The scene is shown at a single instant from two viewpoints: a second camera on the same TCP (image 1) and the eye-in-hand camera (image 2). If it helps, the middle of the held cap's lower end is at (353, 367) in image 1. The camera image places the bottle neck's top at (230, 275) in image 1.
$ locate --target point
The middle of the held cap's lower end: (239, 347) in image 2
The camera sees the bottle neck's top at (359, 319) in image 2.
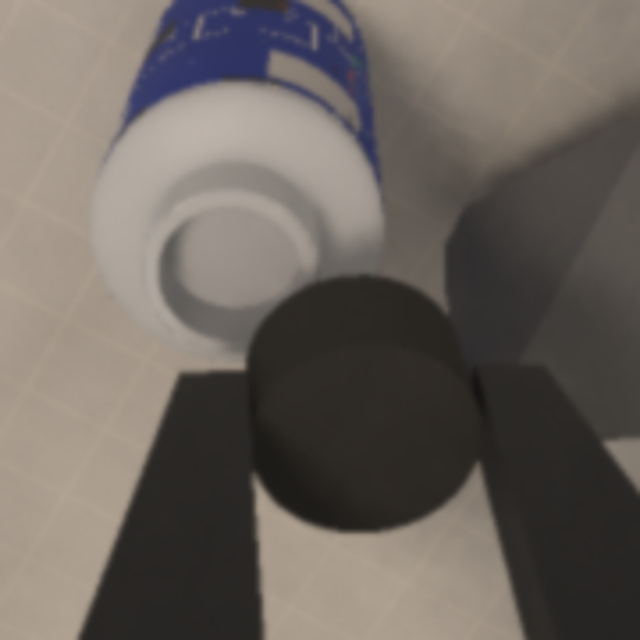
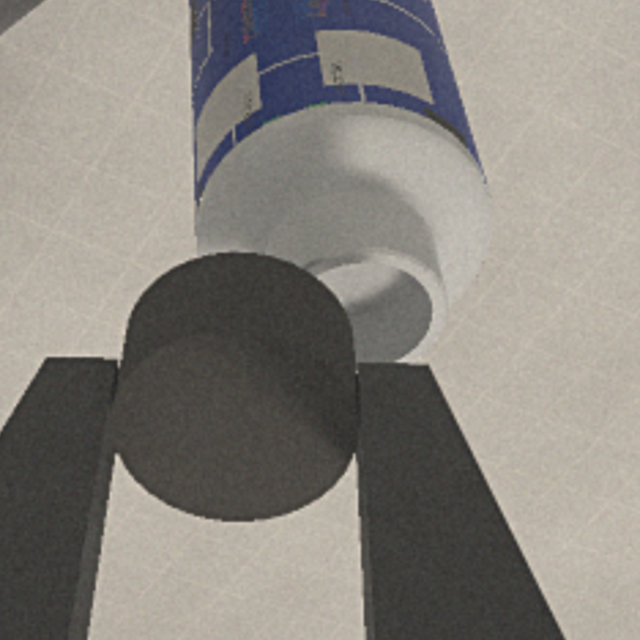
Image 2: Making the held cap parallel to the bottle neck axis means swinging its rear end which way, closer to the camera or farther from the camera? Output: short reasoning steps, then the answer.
Leading end at (239, 347)
10 mm back along its center line: (236, 399)
If it were straight, that would be at (243, 408)
The difference has a component of 8.9 px closer to the camera
At about 6.27 px/mm, that's 8.9 / 6.27 = 1.4 mm
Its rear end leans asin(1.4 / 10) = 8° that way, so its leading end points farther from the camera
Answer: Farther

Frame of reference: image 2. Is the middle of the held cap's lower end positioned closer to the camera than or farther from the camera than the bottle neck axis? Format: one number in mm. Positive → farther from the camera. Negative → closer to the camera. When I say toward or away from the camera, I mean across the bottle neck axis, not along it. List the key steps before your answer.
Image 2: leading end at (239, 347), bottle neck at (359, 319)
Image 1: leading end at (353, 367), bottle neck at (230, 275)
Let g be the gap along the axis, d the offset away from image 2's camera, and s the offset to the right in image 2
s ≈ -14.7 mm
In image 2 it looks 1.0 mm out along the axis: 0.68 g + 0.73 d + 0.04 s = 1.0
In image 1 it looks 9.2 mm out along the axis: 0.38 g - 0.9 d + 0.22 s = 9.2
Solving: g = 11.8 mm, d = -8.8 mm
Answer: -8.8

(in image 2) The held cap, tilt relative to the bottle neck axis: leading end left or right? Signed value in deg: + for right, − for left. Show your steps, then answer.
Leading end at (239, 347)
10 mm back along its center line: (236, 399)
If it were straight, that would be at (243, 408)
The difference has a component of 5.5 px left
At about 9.04 px/mm, that's 5.5 / 9.04 = 0.6 mm
Its rear end leans asin(0.6 / 10) = 3° that way, so its leading end points right
Answer: +3
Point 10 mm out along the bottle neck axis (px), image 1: (226, 306)
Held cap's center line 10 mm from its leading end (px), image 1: (361, 414)
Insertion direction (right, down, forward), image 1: [0.07, -0.41, 0.91]
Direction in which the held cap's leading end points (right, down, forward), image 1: [-0.01, -0.52, 0.85]
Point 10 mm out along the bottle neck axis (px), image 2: (368, 374)
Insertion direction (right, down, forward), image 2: [-0.06, -0.48, 0.87]
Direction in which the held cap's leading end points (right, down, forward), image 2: [0.01, -0.36, 0.93]
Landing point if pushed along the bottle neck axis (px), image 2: (235, 280)
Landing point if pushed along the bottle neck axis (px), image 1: (351, 327)

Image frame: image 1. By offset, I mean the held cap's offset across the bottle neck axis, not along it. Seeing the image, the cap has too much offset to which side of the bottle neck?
The right

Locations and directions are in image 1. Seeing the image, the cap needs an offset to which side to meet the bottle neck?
The left

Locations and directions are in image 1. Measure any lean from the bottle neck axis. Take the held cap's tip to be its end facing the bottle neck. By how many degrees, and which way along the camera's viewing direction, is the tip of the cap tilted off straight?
8° toward the camera

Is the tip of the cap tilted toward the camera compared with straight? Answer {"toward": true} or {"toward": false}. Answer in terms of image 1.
{"toward": true}
